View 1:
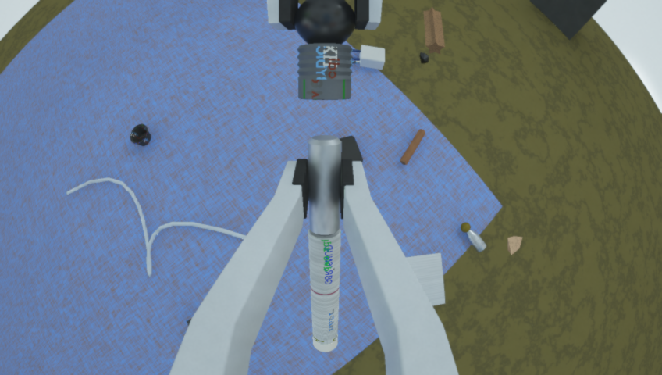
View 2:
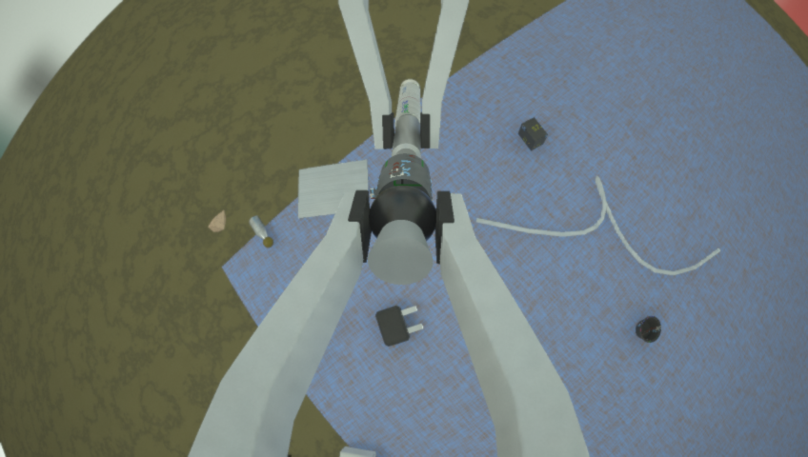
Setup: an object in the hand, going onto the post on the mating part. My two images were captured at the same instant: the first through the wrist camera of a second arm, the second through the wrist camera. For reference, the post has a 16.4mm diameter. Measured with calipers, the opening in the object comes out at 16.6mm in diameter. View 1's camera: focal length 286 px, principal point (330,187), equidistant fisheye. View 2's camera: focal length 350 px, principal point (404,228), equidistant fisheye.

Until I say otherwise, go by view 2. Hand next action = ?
It's lined up and straight, so push it straight on.
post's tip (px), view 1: (324,137)
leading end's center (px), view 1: (324,98)
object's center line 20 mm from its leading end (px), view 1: (324,55)
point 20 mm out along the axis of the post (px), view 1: (324,96)
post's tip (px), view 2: (406,158)
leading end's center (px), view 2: (405,175)
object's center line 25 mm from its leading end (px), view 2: (403,202)
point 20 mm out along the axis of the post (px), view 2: (405,176)
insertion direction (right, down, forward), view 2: [0.03, -0.61, 0.79]
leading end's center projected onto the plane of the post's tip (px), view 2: (406,158)
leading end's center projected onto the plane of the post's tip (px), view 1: (324,137)
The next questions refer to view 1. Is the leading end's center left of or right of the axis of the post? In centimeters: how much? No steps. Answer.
0.00 cm
